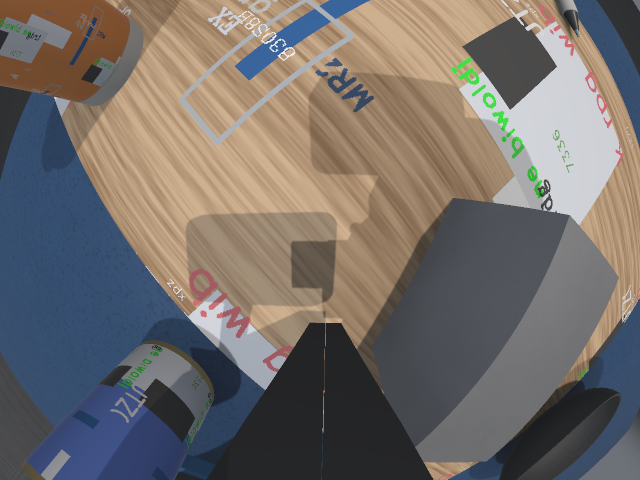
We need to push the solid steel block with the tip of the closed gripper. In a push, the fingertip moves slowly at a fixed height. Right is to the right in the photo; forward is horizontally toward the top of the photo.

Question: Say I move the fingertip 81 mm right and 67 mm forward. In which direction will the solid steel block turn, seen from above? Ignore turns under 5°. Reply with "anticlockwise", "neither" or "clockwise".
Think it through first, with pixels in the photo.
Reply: The push goes from (325, 337) to (512, 184).
In the photo, it goes mostly right.
The center of mass is at (482, 326). Projected to the push's height, it's at (469, 313).
The push's line passes above the center of mass.
Pushing right, above the center of mass, turns it clockwise.
Answer: clockwise
